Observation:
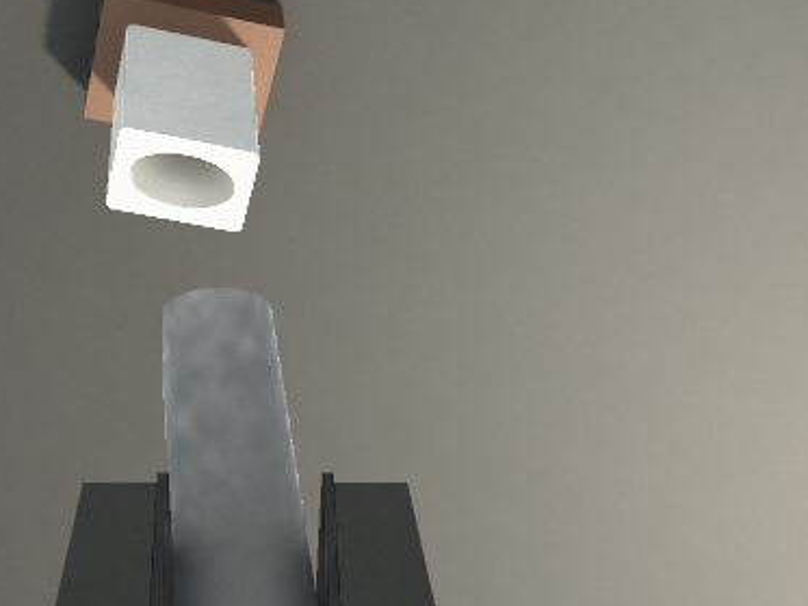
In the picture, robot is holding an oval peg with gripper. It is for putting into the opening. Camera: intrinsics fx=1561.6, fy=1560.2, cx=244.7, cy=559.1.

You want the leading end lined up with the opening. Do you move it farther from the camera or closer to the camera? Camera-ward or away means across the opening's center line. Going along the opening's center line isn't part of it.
Closer
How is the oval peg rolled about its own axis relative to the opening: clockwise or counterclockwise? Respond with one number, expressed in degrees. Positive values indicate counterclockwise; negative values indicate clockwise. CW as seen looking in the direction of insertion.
13
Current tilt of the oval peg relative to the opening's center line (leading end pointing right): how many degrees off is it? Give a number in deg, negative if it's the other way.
-2
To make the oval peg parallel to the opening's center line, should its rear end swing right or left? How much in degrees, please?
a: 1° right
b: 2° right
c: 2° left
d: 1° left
c
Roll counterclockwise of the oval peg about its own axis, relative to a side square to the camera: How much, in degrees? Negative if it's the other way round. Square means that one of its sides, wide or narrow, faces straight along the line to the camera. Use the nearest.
-4
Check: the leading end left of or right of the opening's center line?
Right
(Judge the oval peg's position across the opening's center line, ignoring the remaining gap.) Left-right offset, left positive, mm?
-3.5 mm
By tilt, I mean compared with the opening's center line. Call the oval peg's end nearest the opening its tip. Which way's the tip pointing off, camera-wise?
Away from the camera.
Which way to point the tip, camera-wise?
Toward the camera.
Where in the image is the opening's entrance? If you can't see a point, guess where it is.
(182, 181)
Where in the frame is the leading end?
(216, 309)
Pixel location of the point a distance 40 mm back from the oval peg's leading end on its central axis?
(237, 530)
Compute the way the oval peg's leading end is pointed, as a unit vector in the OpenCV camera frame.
[-0.06, -0.57, 0.82]
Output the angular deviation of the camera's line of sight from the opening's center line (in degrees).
28°
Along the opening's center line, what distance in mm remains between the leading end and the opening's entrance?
25.4 mm
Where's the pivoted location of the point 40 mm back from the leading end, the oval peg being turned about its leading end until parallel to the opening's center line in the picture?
(223, 576)
